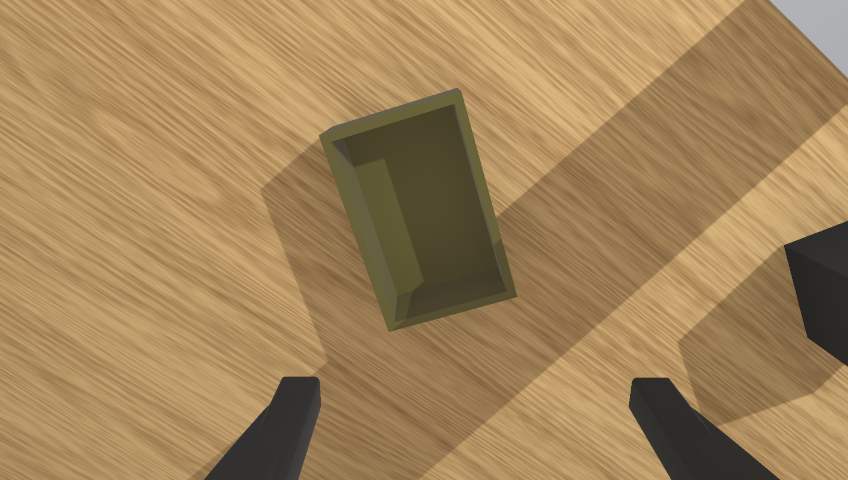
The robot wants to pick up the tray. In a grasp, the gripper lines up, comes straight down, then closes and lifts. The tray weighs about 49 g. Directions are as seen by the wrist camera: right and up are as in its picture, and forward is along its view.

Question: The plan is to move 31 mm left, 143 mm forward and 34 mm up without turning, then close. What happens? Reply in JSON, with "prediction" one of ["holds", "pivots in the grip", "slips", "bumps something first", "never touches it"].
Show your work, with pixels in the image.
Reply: Open fingertips: [312, 235] and [449, 235]
Their height above the table: 20 mm
Way in: clear.
The fingers overlap it by 15 mm from their tips.
Width at the pads: 6 mm
Once gripped, the pads press on it head-on.
Weight: about 49 g
Center of mass: [422, 207], 29 mm horizontally from the middle of where it's gripped
The pads can hold that.
Answer: {"prediction": "holds"}

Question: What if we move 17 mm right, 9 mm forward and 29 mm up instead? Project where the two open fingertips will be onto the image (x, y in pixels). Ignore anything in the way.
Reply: [402, 251] and [690, 251]

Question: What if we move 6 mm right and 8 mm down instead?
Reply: [350, 430] and [658, 431]
